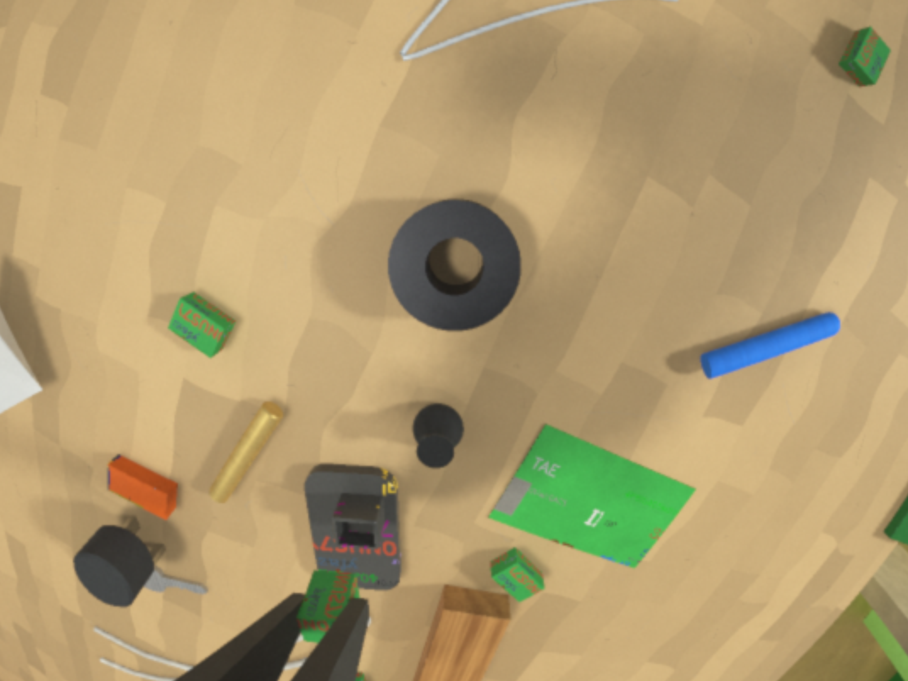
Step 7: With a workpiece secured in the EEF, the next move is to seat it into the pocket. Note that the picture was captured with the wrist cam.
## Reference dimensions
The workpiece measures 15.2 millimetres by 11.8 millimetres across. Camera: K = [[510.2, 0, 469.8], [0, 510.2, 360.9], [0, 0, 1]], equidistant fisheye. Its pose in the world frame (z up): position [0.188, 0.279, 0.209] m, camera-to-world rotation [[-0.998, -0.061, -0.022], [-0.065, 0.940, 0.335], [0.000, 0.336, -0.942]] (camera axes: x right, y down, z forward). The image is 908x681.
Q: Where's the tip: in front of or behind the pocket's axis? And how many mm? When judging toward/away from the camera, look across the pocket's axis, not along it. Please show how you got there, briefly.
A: Tip at (336, 583), pocket at (355, 534)
Gap along the axis ≈ 36.4 mm
Pushed straight in, it lands at (355, 522)
Its miss has a component of 10.9 px toward the viewer
Scale that way ≈ 1.79 px/mm
Offset = 10.9 / 1.79 = 6.1 mm
Answer: 6.1 mm in front

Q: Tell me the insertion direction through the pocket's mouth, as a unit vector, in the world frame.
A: [0.00, 0.00, -1.00]

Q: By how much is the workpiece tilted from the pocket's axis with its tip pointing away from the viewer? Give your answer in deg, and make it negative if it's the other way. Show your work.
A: If it were straight, the workpiece would be seen about 47° from end-on
It's seen about 47° from end-on
Its tail end leans 47 - 47 = 0°
Answer: 0

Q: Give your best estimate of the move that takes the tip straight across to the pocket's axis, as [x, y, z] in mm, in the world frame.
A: [0.4, 6.2, 0.0]

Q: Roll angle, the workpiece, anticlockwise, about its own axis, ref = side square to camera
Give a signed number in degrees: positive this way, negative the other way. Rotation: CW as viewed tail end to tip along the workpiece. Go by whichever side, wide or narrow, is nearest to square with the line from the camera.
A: +20
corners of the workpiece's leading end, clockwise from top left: (313, 570), (355, 573), (359, 596), (319, 593)
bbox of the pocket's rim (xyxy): [335, 521, 375, 547]
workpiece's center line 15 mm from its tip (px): (328, 613)
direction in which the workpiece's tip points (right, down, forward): [0.00, -0.34, 0.94]
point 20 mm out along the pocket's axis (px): (345, 566)
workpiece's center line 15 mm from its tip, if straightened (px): (328, 613)
